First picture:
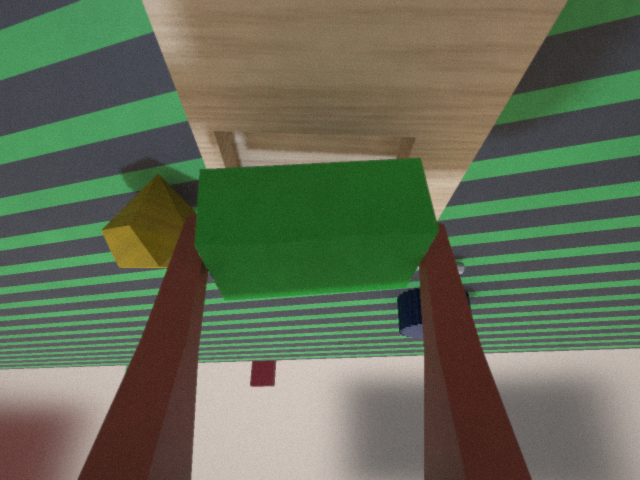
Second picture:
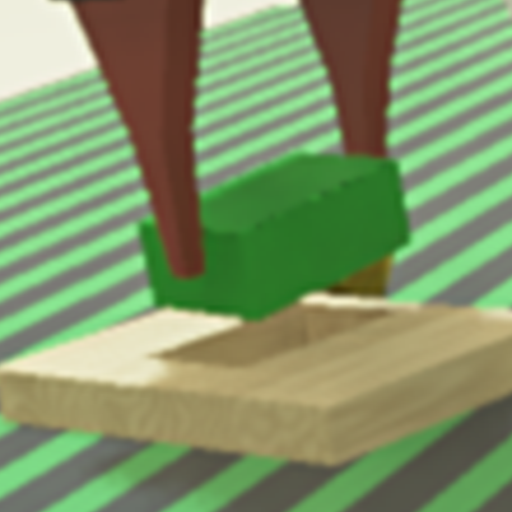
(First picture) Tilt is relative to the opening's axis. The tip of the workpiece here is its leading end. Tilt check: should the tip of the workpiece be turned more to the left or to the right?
right

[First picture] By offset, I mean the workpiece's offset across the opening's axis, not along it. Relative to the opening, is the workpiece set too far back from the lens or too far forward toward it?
Too far forward toward the lens, 5.9 mm.

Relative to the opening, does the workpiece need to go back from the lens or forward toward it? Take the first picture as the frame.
Back from the lens, 5.9 mm.

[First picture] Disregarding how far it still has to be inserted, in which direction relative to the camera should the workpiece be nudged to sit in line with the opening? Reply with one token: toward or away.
away

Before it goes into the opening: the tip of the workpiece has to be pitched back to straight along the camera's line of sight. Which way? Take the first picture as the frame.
Toward the lens

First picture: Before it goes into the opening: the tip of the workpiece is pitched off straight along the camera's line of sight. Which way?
Away from the lens

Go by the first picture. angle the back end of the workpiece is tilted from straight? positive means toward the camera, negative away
+2°
